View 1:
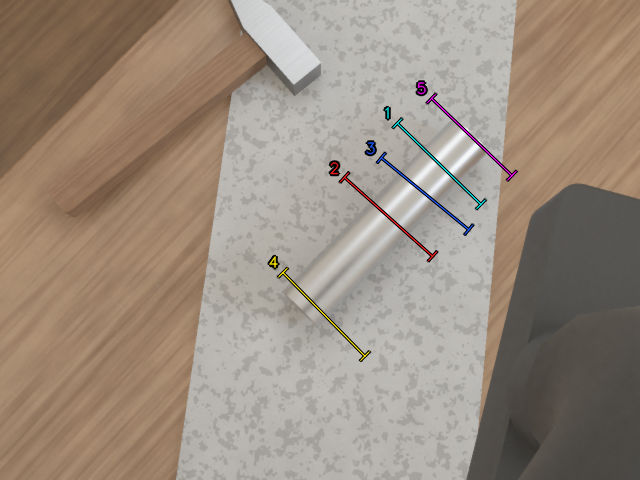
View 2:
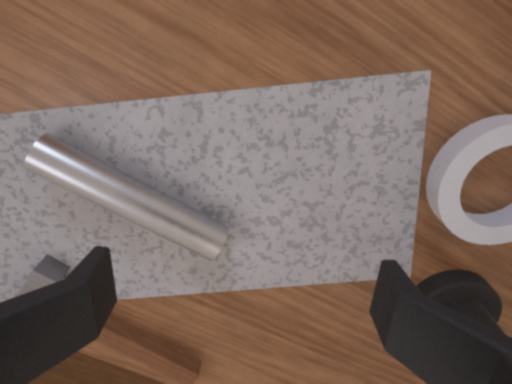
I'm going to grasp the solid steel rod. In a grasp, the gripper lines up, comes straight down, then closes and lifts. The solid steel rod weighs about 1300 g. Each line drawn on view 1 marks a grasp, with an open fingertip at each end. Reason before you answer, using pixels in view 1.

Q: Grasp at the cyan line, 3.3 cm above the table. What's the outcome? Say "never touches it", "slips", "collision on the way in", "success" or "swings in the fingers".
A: Open fingertips: (397, 123) and (480, 204)
Way in: clear.
The fingers overlap it by 0.2 cm from their tips.
They meet a corner or a slope.
That's too steep for friction to hold.
Answer: slips
